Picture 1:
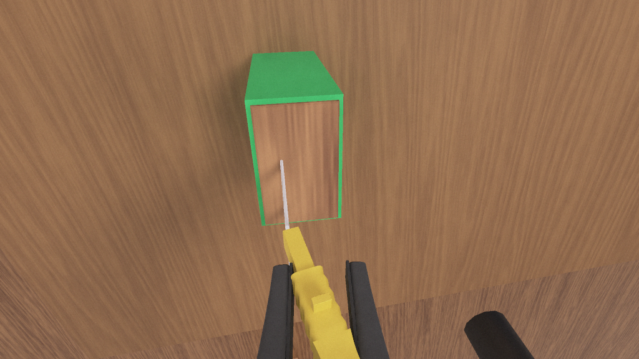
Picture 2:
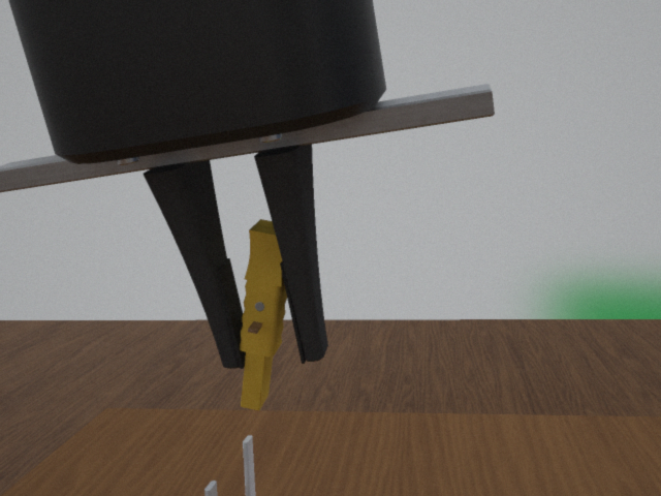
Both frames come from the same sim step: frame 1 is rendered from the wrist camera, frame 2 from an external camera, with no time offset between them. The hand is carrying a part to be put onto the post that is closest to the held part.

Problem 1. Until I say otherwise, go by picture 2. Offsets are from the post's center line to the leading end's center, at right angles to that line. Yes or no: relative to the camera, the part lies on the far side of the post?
Yes

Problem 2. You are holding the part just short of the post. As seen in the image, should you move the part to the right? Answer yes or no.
No

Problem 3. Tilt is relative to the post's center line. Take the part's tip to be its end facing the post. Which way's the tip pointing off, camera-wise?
Away from the camera.

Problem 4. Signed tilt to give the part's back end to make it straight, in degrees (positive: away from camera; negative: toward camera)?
+13°

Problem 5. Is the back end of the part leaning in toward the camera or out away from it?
toward

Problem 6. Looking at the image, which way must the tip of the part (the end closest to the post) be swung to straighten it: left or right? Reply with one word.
right
